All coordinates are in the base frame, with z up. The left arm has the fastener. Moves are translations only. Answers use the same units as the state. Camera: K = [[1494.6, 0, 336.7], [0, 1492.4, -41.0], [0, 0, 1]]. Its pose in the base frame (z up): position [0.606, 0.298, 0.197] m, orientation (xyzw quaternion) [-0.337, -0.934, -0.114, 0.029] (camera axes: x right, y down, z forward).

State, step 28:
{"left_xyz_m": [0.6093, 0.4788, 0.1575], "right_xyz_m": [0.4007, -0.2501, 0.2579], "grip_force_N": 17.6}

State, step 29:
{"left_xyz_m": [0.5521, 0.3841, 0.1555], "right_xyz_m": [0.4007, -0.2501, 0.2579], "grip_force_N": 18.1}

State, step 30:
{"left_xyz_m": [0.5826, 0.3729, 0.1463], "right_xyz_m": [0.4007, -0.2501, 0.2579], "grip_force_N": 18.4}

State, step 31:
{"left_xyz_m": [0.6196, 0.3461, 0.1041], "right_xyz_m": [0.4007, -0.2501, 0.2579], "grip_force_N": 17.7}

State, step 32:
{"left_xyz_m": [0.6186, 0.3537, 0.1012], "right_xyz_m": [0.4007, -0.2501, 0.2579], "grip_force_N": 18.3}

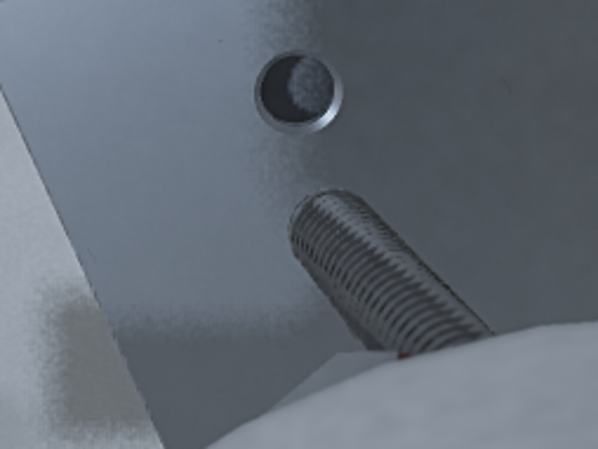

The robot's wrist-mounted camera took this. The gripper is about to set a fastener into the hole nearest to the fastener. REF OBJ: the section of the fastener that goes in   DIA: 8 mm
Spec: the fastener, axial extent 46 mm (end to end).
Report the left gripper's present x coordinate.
0.6186 m
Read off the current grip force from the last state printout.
18.3 N
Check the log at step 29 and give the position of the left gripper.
[0.5521, 0.3841, 0.1555]
